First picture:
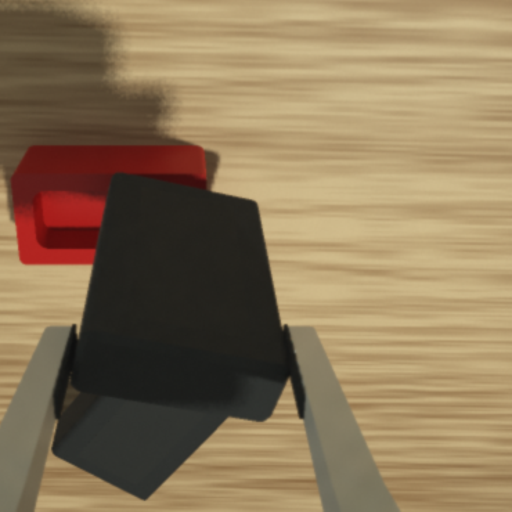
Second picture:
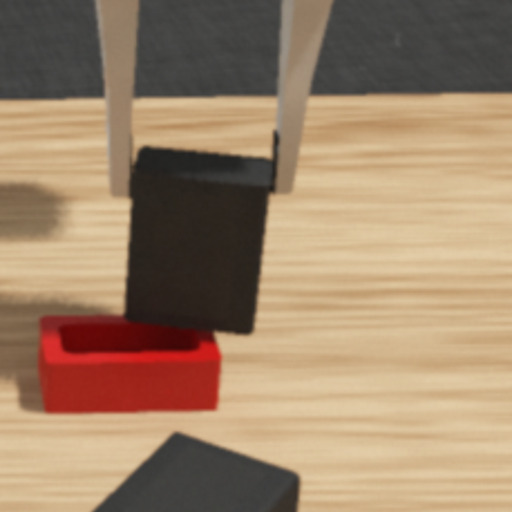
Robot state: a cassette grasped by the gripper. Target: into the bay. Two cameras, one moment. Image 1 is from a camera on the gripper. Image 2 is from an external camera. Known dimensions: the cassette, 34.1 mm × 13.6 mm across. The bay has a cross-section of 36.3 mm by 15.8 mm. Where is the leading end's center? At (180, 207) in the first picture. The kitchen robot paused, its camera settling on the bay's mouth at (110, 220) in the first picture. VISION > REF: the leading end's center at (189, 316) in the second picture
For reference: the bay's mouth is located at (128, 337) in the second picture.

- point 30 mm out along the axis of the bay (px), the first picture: (92, 304)
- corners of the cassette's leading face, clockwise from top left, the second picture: (132, 297), (252, 311), (249, 336), (126, 321)
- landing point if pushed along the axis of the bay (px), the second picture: (189, 326)
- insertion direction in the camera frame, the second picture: [0.03, 0.88, 0.48]
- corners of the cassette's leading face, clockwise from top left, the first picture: (117, 172), (254, 201), (240, 240), (107, 213)
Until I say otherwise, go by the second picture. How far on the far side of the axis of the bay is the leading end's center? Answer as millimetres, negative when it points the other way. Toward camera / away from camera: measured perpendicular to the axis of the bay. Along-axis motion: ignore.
7.8
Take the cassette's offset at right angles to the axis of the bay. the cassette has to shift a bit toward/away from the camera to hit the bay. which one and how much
toward, 7.8 mm
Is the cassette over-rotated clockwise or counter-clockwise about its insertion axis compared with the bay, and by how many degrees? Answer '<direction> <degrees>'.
clockwise 14
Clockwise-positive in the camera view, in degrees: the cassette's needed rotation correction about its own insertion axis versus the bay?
-14°
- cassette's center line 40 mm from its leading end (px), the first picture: (179, 347)
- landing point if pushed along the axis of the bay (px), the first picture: (180, 201)
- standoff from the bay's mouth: 2.9 mm
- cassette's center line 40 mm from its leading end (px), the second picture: (201, 187)
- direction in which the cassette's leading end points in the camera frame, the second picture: [0.03, 0.83, 0.56]
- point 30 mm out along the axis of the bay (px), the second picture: (133, 236)
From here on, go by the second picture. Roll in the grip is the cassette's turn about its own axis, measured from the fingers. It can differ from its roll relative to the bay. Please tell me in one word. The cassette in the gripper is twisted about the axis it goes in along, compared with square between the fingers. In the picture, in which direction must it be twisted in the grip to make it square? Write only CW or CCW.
CCW
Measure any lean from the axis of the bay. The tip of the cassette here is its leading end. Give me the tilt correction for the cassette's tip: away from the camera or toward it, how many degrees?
Toward the camera, 5°
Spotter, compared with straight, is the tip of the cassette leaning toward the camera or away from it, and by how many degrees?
Away from the camera, 5°
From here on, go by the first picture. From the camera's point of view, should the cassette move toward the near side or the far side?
Toward the far side.
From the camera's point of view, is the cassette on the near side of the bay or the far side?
The near side.
